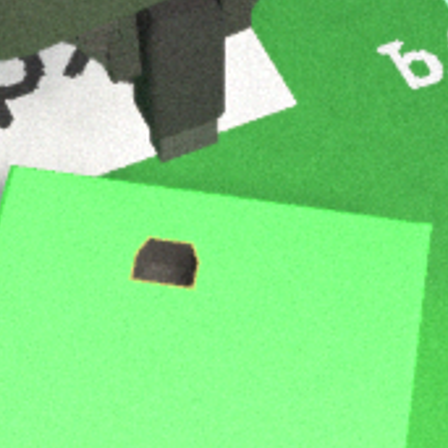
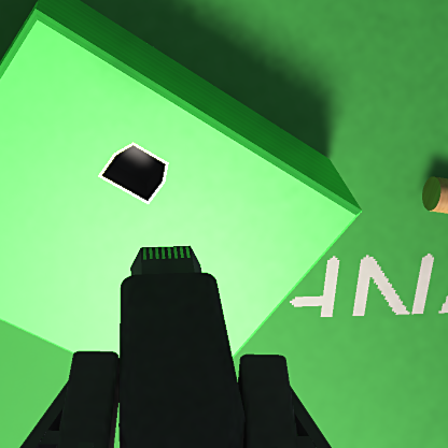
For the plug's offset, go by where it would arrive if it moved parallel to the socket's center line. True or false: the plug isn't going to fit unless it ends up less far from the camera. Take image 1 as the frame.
True
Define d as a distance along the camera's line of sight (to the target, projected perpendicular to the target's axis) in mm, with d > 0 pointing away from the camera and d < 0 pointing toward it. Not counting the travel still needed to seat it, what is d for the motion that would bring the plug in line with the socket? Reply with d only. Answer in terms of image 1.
-3
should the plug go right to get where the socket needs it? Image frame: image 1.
no
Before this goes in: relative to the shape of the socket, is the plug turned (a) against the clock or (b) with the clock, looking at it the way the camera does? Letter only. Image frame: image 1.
a
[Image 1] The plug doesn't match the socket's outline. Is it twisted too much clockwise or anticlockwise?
anticlockwise
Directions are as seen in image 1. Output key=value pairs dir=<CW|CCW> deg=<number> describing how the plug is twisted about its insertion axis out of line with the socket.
dir=CCW deg=34
